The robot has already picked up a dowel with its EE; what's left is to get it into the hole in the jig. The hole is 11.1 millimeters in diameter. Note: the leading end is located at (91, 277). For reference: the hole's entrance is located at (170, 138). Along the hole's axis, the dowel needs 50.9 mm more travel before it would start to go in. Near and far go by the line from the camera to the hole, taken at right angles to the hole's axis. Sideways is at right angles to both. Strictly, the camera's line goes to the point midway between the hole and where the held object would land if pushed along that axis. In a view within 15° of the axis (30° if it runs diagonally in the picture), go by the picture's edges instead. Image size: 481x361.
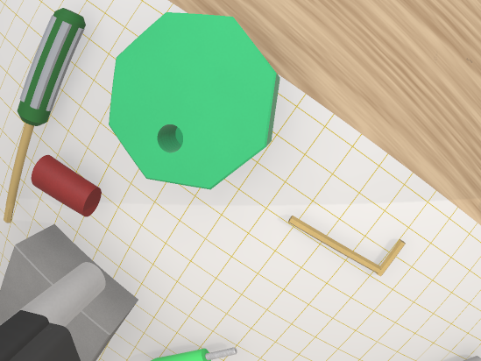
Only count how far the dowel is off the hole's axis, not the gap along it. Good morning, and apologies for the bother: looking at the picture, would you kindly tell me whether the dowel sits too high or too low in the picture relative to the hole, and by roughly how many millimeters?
Too low, by 26.6 mm
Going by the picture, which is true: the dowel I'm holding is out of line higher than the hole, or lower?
lower
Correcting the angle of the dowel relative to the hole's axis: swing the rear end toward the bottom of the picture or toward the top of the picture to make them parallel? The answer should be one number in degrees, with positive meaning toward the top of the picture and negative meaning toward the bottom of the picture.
-1
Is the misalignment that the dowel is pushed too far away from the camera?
Yes
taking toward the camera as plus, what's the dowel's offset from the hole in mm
-24.3 mm
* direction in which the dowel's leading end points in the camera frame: [-0.01, -0.12, 0.99]
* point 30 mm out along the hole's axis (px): (136, 147)
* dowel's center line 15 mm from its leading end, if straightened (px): (63, 302)
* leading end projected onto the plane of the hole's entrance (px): (155, 223)
